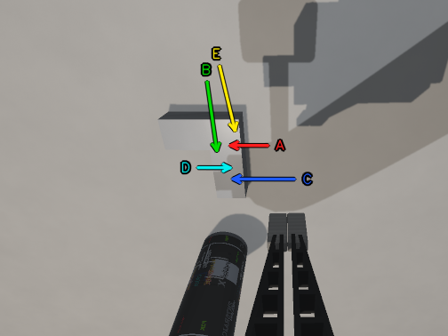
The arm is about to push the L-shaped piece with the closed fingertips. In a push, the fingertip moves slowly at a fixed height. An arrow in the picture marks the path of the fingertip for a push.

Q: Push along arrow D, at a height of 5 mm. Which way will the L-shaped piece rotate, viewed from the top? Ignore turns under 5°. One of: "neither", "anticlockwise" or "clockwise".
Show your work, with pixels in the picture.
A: The push goes from (198, 167) to (230, 167).
In the picture, it goes mostly right.
The center of mass is at (216, 148).
The push's line passes below the center of mass.
Pushing right, below the center of mass, turns it counterclockwise.
Answer: anticlockwise
